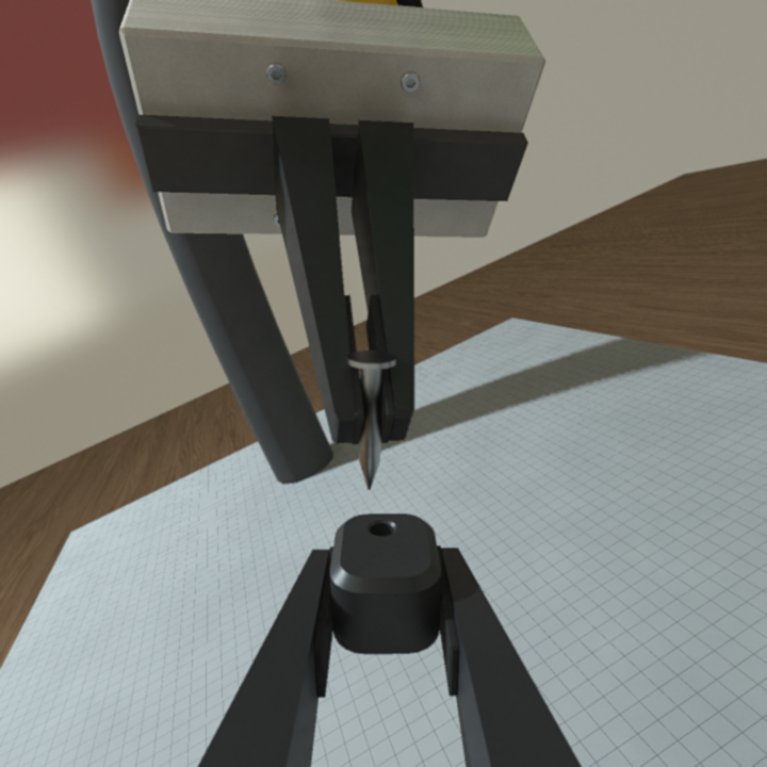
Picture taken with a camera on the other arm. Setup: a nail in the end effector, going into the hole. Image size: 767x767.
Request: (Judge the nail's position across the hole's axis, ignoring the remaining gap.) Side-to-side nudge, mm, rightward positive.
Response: 2.5 mm
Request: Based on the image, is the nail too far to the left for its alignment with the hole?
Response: Yes
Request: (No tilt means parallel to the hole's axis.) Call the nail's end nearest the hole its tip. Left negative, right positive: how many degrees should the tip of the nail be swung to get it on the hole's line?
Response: 2°
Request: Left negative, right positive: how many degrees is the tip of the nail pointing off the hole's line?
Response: -2°
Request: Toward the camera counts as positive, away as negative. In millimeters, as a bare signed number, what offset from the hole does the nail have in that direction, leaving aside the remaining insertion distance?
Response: 2.4
